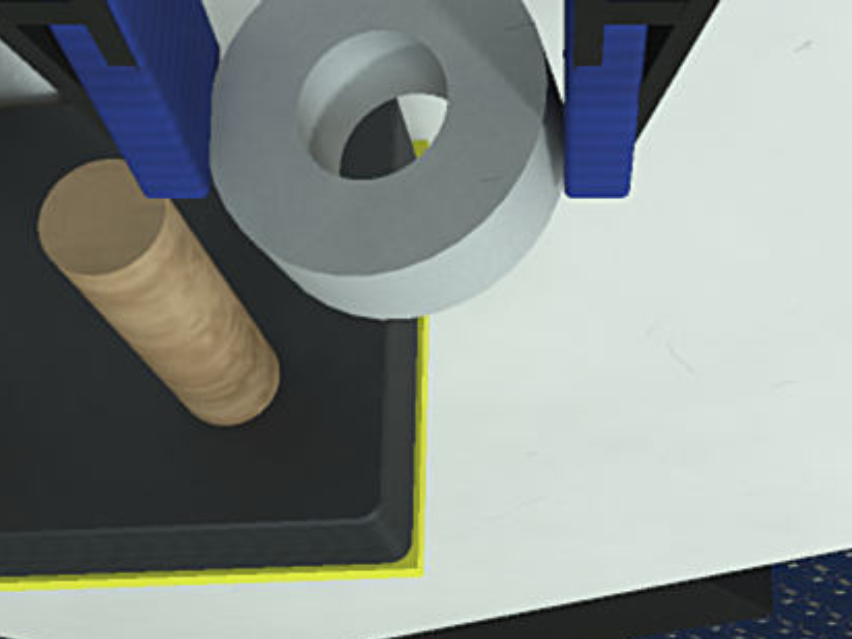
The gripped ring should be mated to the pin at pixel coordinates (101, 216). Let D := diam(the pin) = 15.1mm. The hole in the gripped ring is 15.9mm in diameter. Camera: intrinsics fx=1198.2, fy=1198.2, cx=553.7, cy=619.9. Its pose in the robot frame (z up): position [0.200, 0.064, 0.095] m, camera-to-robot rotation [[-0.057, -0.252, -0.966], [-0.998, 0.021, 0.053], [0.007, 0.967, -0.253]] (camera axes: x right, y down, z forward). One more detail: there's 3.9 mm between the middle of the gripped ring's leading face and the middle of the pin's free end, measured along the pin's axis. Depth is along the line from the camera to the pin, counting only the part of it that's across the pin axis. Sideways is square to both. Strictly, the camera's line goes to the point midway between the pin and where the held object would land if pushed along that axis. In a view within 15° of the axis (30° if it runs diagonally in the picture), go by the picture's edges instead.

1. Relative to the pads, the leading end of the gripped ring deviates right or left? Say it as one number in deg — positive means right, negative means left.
12
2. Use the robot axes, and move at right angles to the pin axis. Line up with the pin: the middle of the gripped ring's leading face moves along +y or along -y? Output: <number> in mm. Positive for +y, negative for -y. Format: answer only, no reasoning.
36.4
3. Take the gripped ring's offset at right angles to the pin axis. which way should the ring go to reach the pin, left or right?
left
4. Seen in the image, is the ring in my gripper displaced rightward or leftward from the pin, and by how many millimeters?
Rightward, 32.7 mm
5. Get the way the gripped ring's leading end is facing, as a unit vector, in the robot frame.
[-0.98, -0.15, -0.11]
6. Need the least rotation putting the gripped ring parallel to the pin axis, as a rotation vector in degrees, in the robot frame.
[0, 7, -7]
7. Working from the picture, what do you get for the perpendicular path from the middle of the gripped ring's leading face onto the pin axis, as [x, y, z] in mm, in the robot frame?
[-1.3, 36.4, 1.6]
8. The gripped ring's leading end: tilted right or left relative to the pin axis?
right
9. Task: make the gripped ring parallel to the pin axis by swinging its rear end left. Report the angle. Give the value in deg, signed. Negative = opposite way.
-9
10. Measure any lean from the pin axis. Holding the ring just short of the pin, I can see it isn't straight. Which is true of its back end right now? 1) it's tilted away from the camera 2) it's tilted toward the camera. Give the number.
2
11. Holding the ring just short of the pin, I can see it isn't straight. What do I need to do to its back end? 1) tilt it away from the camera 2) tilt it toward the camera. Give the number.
1
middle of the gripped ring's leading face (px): (408, 162)
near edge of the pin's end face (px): (127, 266)
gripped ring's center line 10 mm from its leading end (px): (376, 112)
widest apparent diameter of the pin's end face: 132 px
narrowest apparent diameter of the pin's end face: 109 px
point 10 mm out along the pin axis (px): (58, 162)
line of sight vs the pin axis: 41°
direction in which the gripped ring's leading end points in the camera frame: [0.21, 0.13, 0.97]
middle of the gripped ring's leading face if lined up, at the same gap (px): (85, 196)
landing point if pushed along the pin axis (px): (415, 184)
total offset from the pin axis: 36.4 mm
